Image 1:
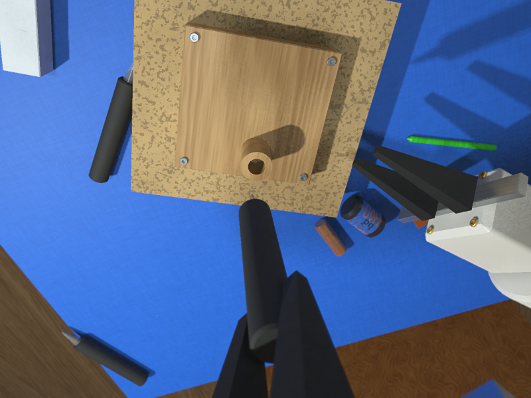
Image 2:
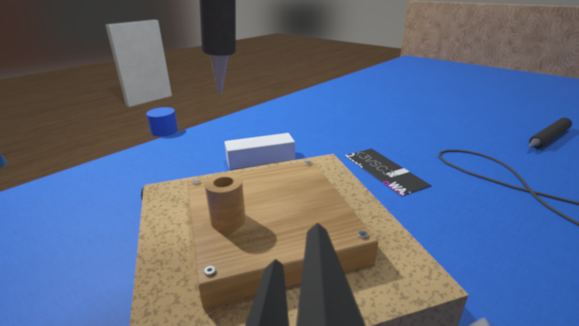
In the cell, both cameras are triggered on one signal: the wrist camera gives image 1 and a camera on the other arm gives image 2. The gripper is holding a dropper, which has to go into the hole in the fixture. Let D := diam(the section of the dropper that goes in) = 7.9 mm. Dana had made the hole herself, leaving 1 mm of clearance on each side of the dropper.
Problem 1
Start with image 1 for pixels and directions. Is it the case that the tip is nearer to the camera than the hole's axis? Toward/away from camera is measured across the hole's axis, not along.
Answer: yes
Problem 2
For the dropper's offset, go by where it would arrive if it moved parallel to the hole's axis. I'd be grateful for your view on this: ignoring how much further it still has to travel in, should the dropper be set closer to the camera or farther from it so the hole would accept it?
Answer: farther
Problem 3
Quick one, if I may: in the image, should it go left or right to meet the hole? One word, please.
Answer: right
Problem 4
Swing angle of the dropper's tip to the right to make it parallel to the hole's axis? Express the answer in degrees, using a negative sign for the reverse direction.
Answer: 3
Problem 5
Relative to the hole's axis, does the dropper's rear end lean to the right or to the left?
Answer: right
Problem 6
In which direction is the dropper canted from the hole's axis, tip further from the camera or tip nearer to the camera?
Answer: further
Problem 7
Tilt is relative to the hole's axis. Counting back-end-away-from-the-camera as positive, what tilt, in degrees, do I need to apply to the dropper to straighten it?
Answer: 4 degrees
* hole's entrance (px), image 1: [256, 166]
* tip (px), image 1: [251, 195]
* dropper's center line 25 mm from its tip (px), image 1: [255, 220]
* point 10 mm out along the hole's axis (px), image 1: [257, 174]
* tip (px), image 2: [219, 93]
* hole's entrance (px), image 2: [223, 181]
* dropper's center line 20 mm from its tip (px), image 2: [218, 46]
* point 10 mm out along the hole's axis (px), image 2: [221, 164]
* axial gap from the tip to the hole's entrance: 42.8 mm
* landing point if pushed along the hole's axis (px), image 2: [229, 176]
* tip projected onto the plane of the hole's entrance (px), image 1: [250, 160]
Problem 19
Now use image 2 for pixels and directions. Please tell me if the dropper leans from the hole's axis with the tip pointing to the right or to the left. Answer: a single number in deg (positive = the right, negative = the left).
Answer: -5
